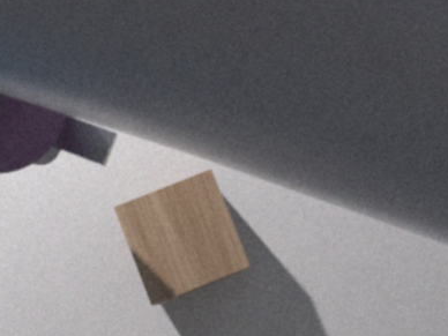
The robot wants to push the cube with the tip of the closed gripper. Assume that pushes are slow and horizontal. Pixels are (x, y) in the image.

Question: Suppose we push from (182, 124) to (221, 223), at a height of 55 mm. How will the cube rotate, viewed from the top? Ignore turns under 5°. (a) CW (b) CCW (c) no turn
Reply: a
